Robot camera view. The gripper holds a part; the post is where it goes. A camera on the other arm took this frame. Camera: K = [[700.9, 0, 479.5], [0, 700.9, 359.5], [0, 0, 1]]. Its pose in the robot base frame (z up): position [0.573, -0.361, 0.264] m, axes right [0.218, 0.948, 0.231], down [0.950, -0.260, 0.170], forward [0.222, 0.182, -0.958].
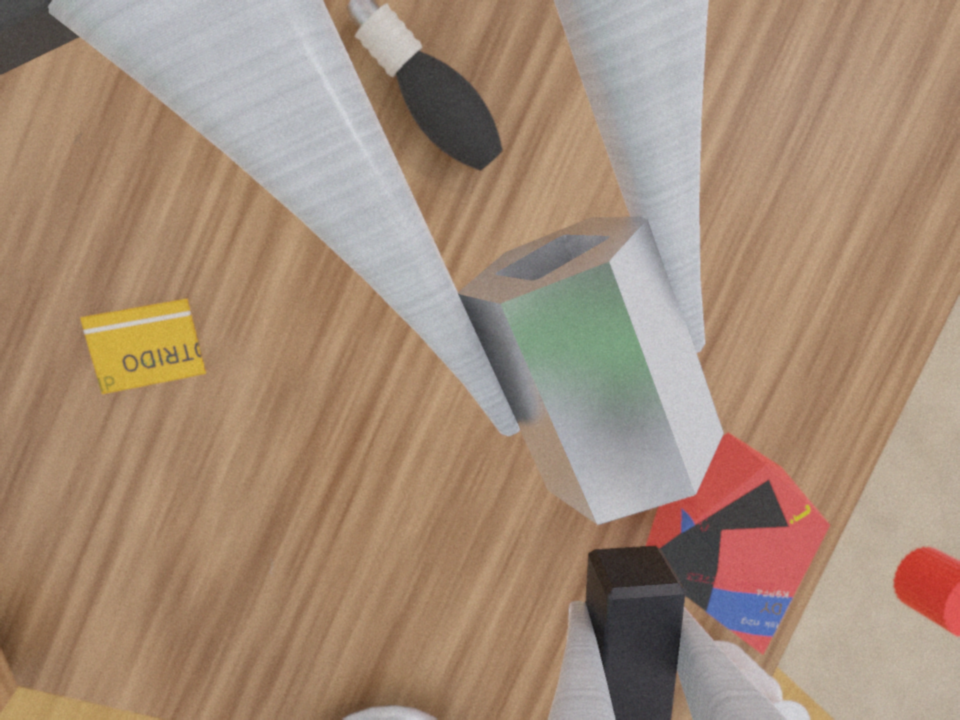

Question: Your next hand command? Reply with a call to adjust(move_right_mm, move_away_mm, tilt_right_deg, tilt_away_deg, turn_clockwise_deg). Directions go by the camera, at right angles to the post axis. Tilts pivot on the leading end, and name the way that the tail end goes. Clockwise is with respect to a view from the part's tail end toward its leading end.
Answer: adjust(1.5, -3.9, 22, 9, 19)

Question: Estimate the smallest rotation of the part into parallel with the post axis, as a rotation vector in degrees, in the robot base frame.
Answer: [-3, 3, -23]

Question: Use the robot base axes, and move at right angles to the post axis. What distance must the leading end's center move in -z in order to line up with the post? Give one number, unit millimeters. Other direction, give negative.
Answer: -4.1

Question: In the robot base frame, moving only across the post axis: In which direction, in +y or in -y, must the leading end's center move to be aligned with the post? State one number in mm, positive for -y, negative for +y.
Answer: 0.5

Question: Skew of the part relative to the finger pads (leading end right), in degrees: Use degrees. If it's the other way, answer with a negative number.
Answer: 0.0

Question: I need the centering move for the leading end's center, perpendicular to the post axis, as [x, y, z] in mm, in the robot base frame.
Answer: [0.5, -0.5, 4.1]

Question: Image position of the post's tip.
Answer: (635, 565)

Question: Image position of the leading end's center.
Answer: (633, 464)

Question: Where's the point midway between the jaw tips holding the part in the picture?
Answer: (601, 389)

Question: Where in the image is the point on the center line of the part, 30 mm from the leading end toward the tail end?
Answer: (567, 298)

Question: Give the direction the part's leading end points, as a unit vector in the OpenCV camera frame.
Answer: [0.40, 0.85, 0.35]

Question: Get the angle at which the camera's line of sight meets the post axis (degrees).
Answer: 55.5°

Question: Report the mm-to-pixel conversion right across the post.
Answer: 6.4

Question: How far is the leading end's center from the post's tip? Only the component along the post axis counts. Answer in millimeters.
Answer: 16.1 mm

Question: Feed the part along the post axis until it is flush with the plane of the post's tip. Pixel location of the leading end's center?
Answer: (627, 550)

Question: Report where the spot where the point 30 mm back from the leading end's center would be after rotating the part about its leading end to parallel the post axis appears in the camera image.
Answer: (648, 279)
